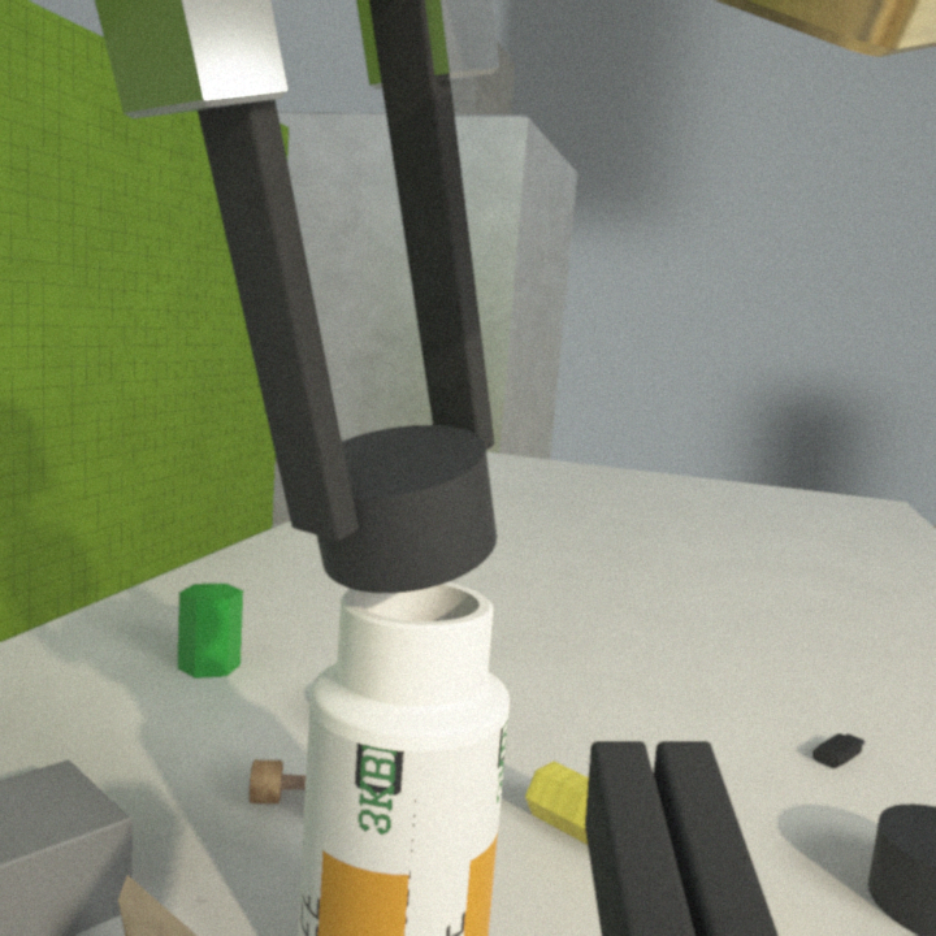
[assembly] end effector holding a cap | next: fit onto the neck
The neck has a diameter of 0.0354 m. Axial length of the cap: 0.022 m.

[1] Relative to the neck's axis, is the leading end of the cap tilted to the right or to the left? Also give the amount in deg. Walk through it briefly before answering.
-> Leading end at x=410, y=547
20 mm back along its center line: x=396, y=467
If it were straight, that would be at x=416, y=461
The difference has a component of 18.9 px to the left
At about 4.53 px/mm, that's 18.9 / 4.53 = 4.2 mm
Its top leans asin(4.2 / 20) = 12° that way, so its leading end points to the right
Final answer: right, 12°
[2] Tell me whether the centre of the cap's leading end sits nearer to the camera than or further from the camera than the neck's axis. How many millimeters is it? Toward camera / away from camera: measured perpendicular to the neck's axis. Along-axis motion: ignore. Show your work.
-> Leading end at x=410, y=547, neck at x=417, y=599
Gap along the axis ≈ 13.1 mm
Pushed straight on, it lands at x=406, y=603
Its miss has a component of 3.7 px nearer to the camera
Scale that way ≈ 1.38 px/mm
Offset = 3.7 / 1.38 = 2.7 mm
Final answer: nearer, 2.7 mm
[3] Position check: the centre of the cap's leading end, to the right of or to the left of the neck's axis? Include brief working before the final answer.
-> Leading end at x=410, y=547, neck at x=417, y=599
Gap along the axis ≈ 13.1 mm
Pushed straight on, it lands at x=406, y=603
Its miss has a component of 11.1 px to the left
Scale that way ≈ 4.33 px/mm
Offset = 11.1 / 4.33 = 2.6 mm
Final answer: left
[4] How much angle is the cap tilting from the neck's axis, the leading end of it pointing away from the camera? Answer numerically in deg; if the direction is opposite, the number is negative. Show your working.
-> If it were straight, the cap would be seen about 75° from end-on
It's seen about 63° from end-on
Its top leans 75 - 63 = 12° nearer to the camera, so its leading end points further from the camera
Final answer: 12
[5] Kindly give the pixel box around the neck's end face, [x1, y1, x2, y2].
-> [344, 578, 489, 625]
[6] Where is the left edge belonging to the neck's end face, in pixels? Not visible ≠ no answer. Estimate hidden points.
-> x=344, y=595
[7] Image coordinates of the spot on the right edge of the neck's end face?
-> x=489, y=604
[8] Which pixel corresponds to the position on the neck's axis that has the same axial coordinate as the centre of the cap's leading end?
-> x=421, y=545
